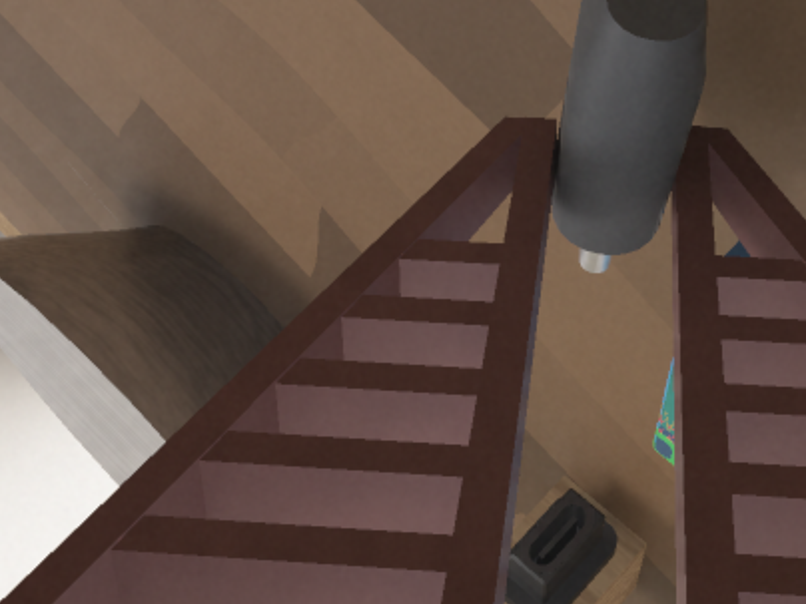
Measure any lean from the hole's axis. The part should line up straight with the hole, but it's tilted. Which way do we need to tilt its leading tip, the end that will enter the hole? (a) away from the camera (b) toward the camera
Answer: b
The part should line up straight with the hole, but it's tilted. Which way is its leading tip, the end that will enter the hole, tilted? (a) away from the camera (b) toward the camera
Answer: a
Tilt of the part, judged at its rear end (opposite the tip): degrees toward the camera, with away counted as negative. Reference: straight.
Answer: 3°
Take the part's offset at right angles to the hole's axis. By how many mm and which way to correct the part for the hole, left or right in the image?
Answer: 0.8 mm left
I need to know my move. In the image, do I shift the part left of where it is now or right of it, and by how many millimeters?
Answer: Left of it, 0.8 mm
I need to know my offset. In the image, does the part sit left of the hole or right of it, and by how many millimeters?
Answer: Right of it, 0.8 mm
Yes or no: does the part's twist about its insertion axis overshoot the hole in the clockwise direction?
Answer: No
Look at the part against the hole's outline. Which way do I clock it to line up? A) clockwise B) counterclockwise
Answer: A
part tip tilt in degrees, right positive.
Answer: -4
